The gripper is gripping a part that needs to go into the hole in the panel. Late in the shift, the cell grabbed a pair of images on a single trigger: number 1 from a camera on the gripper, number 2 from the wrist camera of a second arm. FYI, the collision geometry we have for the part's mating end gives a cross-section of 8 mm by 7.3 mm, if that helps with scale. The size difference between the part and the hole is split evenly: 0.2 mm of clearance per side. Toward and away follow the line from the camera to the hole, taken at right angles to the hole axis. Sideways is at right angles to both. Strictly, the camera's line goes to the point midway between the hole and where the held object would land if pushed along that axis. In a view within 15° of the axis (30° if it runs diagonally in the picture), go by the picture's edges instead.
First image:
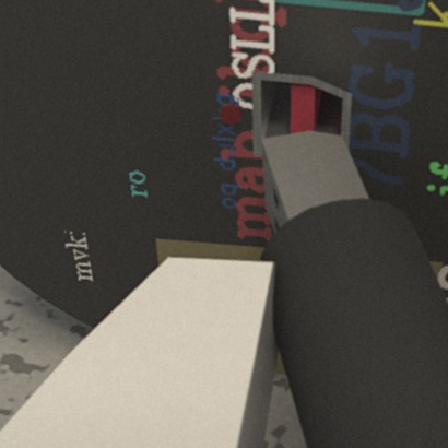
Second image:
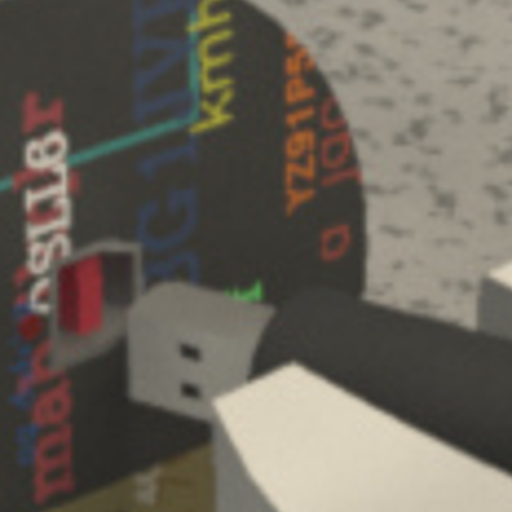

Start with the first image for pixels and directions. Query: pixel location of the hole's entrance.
(301, 119)

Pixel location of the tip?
(302, 164)

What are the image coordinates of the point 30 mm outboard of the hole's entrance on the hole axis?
(254, 367)

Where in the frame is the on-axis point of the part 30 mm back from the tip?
(402, 432)

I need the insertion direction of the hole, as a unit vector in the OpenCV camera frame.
[0.02, -0.65, 0.76]

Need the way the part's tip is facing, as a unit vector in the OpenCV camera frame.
[-0.32, -0.64, 0.69]

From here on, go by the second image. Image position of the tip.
(151, 332)

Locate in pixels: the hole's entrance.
(96, 299)

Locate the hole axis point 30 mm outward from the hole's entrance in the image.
(350, 445)

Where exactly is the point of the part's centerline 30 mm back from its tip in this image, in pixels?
(494, 429)

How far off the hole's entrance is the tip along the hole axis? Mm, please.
5.8 mm

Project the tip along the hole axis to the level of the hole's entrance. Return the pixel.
(104, 305)

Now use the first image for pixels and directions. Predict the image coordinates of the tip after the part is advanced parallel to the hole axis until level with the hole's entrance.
(309, 126)

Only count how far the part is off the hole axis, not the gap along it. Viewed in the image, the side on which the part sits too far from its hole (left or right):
Right

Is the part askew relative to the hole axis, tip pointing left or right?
left

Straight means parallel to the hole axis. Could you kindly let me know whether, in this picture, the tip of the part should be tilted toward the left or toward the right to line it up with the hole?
The tip should be tilted toward the right.

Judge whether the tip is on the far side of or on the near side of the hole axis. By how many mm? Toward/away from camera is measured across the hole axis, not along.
far side, 0.6 mm

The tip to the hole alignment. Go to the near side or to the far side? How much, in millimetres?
near side, 0.6 mm

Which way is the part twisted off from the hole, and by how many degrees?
Counterclockwise, 3°
